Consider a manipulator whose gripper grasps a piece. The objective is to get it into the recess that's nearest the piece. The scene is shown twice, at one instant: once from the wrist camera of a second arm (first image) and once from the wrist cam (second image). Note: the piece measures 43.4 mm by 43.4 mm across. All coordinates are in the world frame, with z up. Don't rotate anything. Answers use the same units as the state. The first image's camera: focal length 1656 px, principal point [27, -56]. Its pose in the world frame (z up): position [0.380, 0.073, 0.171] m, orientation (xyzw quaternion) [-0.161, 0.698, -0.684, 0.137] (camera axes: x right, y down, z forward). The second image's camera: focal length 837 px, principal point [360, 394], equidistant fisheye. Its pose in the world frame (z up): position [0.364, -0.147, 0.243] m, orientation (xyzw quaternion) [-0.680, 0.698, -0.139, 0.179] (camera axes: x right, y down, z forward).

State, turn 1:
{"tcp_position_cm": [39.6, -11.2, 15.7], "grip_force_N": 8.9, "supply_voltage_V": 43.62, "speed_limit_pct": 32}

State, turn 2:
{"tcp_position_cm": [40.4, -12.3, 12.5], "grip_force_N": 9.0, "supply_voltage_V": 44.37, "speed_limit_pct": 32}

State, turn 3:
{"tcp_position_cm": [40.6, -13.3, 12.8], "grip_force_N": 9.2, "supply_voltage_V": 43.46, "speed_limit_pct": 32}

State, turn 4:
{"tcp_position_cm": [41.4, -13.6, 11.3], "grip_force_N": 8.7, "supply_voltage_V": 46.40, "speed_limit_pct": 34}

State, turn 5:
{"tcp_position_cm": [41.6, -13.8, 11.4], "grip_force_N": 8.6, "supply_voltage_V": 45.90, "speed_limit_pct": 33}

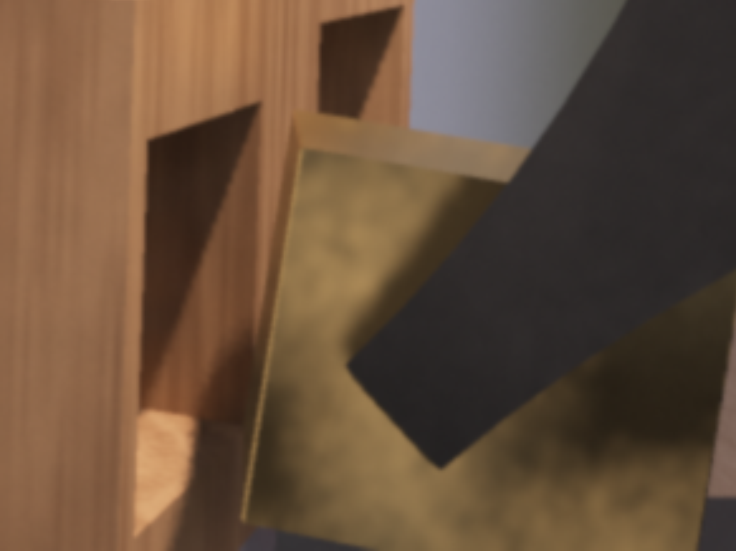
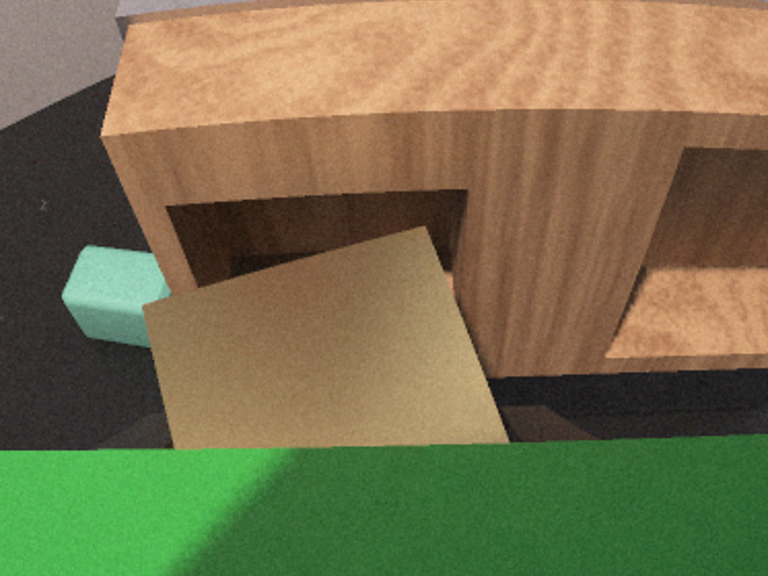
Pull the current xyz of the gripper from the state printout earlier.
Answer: [41.6, -13.8, 11.4]
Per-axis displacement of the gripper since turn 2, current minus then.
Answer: [1.2, -1.5, -1.1]
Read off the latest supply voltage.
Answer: 45.90 V
